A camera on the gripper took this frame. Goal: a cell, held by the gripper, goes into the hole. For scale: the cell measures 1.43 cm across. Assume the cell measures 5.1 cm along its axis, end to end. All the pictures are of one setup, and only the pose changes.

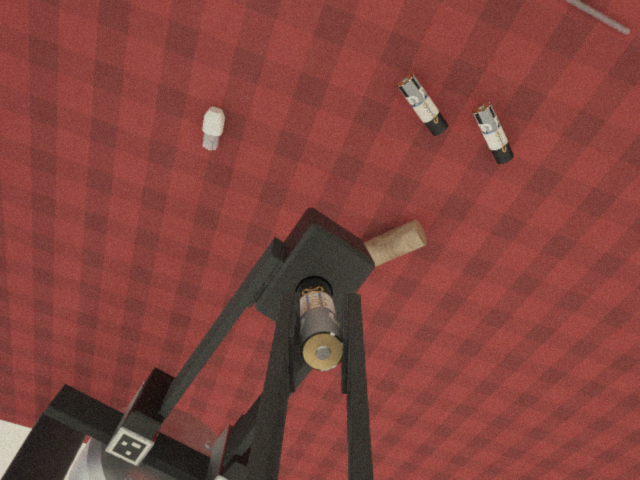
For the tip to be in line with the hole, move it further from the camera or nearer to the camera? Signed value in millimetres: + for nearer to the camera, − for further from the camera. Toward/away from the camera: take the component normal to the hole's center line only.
-0.2
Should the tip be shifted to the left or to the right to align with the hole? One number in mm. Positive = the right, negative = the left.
0.2
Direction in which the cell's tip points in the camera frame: [-0.07, -0.27, 0.96]

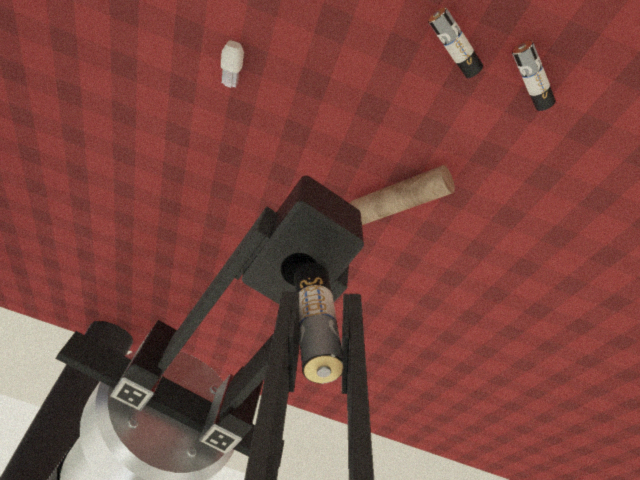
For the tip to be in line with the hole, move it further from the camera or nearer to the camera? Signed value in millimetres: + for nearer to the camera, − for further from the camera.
1.4
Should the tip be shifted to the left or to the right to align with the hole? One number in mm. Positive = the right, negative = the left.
-5.1
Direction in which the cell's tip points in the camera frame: [-0.09, -0.56, 0.82]

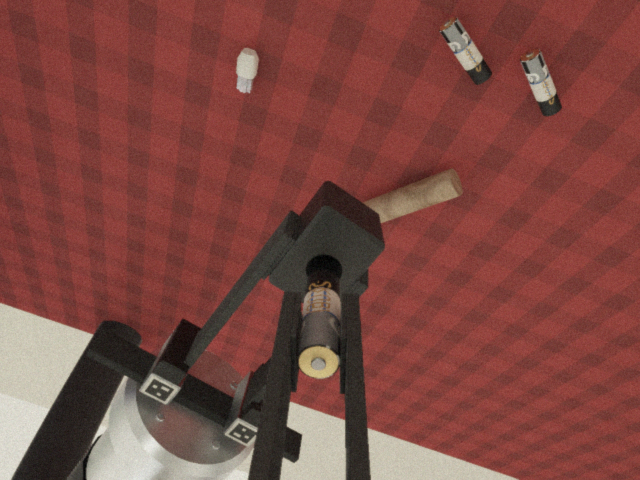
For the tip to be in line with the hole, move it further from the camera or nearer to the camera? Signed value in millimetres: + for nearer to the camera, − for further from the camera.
0.0
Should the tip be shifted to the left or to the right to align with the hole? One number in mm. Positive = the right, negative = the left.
0.0
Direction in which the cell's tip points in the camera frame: [0.04, -0.43, 0.90]

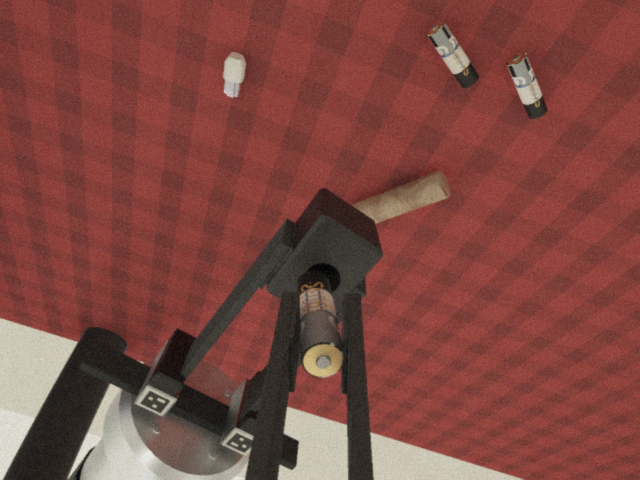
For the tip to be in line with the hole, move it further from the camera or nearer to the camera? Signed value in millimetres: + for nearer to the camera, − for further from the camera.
-2.5
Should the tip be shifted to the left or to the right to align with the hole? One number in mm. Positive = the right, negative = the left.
4.1
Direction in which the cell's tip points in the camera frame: [-0.08, -0.41, 0.91]

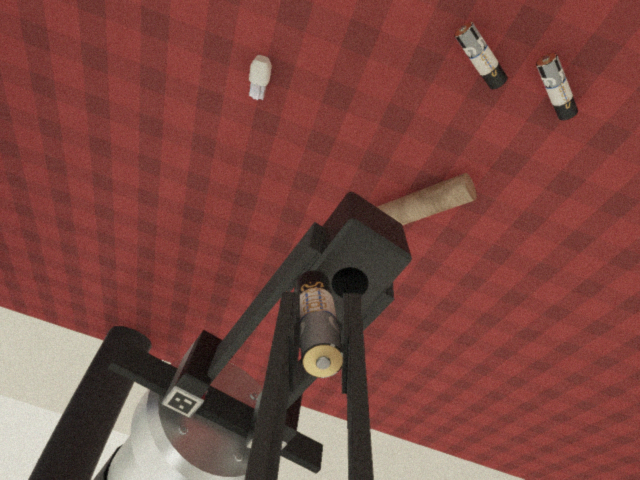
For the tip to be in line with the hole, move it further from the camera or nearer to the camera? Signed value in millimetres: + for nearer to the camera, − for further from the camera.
-3.6
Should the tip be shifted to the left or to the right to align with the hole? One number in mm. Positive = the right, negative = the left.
15.9
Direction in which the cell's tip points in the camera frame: [-0.08, -0.42, 0.91]

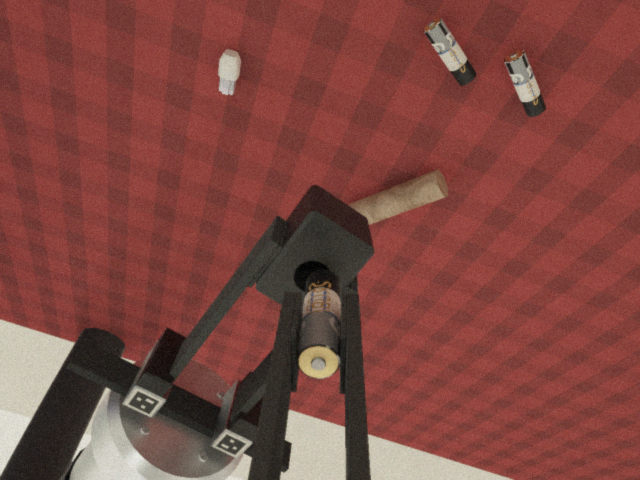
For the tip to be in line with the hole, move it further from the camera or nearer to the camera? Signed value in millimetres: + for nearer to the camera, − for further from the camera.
0.0
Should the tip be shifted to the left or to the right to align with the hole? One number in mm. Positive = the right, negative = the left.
-4.6
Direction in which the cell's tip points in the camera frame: [0.04, -0.43, 0.90]

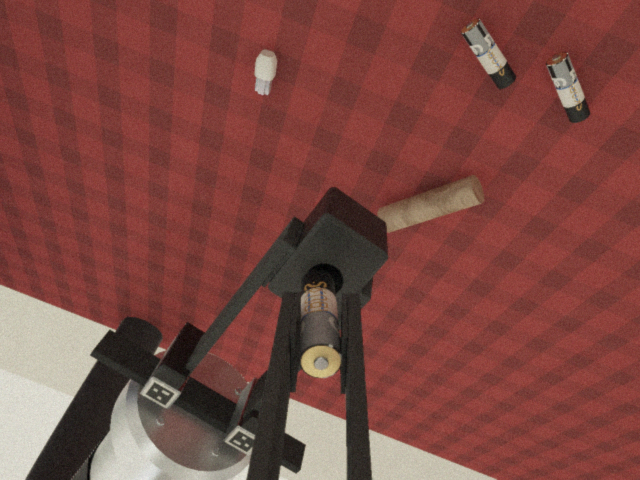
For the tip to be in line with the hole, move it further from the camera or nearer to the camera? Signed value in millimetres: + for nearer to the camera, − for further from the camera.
0.5
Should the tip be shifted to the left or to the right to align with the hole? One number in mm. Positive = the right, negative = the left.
2.7
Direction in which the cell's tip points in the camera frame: [-0.03, -0.42, 0.91]
